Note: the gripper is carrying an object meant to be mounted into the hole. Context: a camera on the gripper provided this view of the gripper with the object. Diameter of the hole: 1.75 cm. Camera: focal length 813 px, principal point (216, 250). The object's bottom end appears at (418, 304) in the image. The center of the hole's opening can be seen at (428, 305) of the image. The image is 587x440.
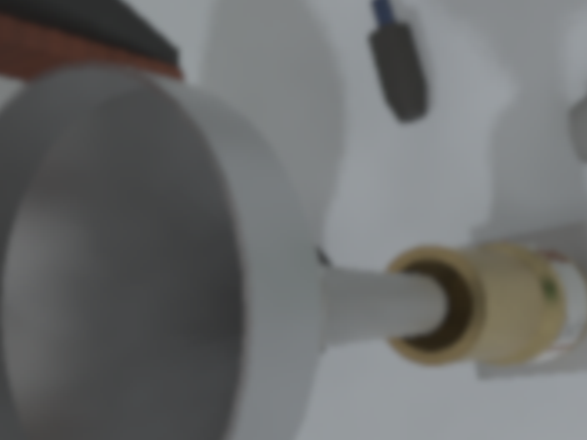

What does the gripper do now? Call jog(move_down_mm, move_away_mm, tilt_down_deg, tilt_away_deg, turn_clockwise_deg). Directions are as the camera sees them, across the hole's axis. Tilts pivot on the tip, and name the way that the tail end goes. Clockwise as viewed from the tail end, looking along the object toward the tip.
jog(0.2, 1.9, 0, 0, 0)
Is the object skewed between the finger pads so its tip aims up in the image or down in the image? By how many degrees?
0°
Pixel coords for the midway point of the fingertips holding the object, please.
(156, 309)
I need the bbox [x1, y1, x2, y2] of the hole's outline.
[386, 258, 473, 353]
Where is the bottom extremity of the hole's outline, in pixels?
(430, 353)
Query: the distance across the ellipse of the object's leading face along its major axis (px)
57
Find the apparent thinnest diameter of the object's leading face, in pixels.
52
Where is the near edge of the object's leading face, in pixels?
(445, 303)
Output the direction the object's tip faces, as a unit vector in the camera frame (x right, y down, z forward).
[0.66, 0.04, 0.75]
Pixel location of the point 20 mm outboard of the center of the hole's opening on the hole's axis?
(371, 306)
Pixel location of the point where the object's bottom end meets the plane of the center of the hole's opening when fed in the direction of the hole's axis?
(437, 303)
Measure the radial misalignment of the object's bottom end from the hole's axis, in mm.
2
